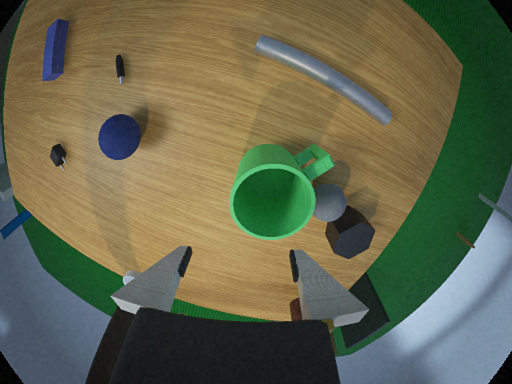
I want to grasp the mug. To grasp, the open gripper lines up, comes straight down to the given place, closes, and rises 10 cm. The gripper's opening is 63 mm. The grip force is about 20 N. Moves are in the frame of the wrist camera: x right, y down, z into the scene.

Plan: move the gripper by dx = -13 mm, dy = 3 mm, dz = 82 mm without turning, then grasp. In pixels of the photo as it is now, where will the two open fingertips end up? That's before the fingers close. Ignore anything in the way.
[205, 229] and [263, 231]

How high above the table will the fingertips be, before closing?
58 mm

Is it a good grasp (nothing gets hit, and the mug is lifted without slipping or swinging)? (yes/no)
no
